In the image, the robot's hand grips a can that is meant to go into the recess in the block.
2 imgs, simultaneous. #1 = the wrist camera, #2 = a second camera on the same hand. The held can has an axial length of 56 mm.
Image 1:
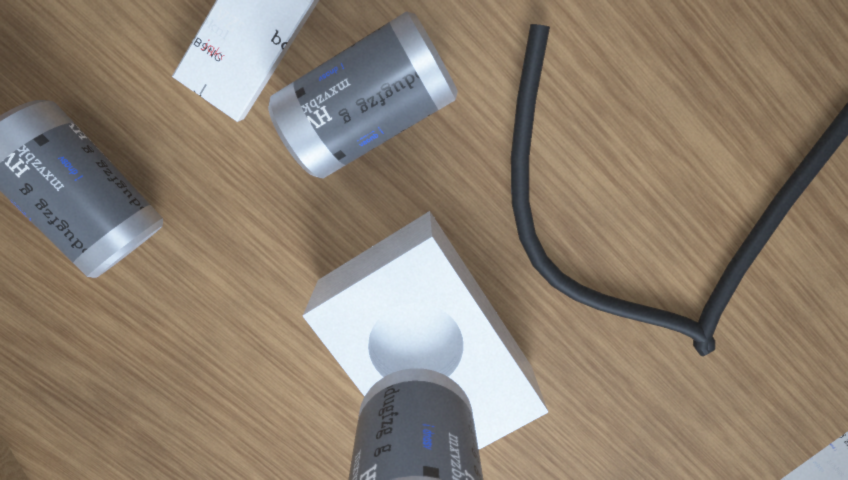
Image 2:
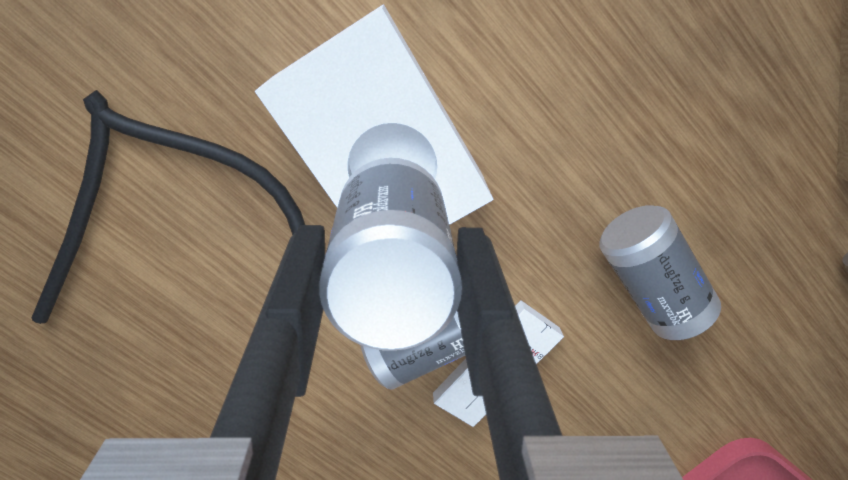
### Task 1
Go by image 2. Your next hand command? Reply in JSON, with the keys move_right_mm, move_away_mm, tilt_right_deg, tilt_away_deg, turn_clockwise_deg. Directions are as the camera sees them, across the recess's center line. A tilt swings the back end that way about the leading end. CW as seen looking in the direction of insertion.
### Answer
{"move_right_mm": 0.0, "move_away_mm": 0.0, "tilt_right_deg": 0, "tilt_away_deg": 0, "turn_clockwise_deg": 0}
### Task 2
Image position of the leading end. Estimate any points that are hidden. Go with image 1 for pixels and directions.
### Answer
(416, 414)
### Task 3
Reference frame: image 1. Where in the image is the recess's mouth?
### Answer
(415, 346)
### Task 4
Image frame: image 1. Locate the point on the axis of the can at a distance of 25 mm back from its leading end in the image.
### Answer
(416, 475)
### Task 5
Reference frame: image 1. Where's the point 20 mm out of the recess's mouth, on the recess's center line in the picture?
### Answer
(415, 377)
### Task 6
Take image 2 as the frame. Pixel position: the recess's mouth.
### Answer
(392, 167)
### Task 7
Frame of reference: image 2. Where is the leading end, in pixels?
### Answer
(391, 206)
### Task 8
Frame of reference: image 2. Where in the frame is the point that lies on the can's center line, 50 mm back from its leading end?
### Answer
(391, 283)
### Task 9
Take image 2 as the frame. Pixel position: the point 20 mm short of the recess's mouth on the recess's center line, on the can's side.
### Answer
(392, 184)
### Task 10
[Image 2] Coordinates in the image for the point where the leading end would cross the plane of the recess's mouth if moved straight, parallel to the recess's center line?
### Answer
(392, 167)
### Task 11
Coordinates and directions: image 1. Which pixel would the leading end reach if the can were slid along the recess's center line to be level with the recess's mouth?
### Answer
(416, 346)
